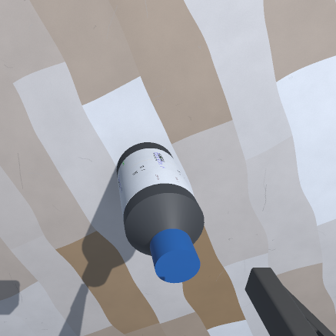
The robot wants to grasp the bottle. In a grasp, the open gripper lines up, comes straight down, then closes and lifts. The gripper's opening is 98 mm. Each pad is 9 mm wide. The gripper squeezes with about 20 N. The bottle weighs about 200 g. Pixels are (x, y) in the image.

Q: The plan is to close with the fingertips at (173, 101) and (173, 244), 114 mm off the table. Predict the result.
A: A finger hits the bottle on the way in.
